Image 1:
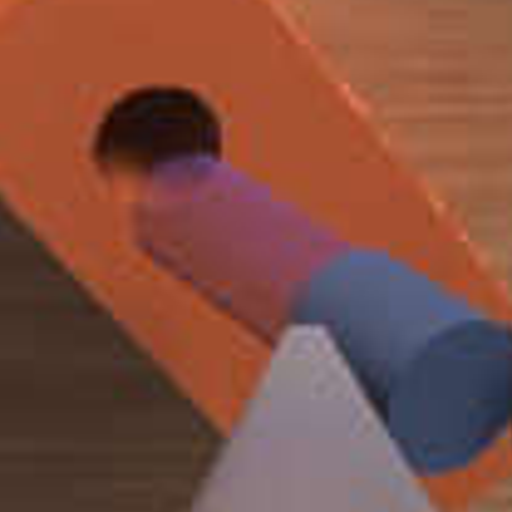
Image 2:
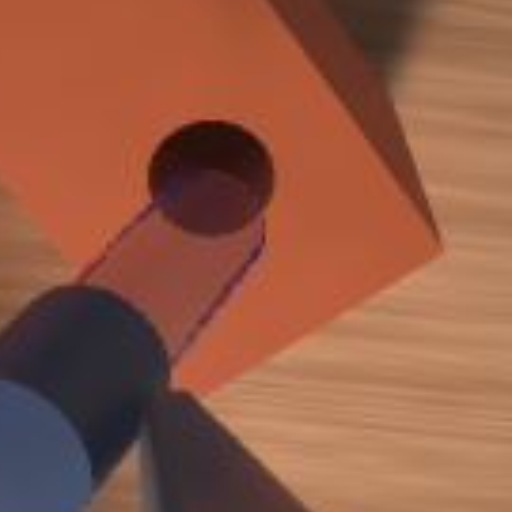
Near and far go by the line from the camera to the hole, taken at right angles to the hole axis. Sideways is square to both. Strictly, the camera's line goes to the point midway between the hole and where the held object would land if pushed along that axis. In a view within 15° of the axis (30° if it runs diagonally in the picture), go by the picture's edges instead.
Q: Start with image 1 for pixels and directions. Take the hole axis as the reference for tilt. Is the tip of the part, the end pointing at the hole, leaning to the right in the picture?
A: No
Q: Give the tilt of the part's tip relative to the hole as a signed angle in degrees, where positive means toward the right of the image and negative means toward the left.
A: -18°
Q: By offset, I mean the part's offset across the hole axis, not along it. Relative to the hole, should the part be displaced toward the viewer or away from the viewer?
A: Toward the viewer
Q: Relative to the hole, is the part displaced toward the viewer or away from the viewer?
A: Away from the viewer
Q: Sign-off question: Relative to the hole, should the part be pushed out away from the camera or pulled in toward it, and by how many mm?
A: In toward the camera, 1.0 mm
